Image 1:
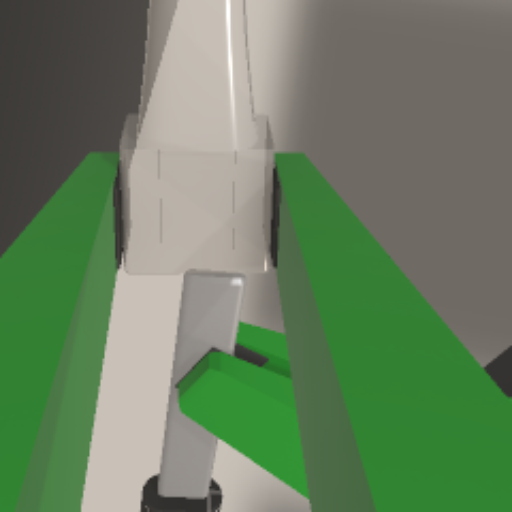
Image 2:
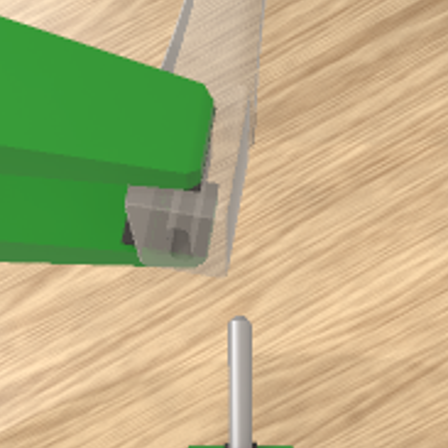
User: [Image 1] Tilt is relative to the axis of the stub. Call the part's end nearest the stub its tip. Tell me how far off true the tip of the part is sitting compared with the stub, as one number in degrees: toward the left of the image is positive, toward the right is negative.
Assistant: -7°

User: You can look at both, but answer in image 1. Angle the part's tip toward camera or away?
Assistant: away

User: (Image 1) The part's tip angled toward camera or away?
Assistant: toward

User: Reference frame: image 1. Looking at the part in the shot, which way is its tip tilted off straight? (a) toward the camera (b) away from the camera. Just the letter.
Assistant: a

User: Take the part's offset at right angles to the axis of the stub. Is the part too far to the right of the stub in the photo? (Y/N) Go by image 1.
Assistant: N

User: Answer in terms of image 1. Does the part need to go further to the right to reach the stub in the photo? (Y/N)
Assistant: Y

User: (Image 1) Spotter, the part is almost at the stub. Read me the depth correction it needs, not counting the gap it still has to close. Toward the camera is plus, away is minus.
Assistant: -9.7 mm

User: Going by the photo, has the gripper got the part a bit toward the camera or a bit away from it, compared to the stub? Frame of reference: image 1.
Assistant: A bit toward the camera, 9.7 mm.
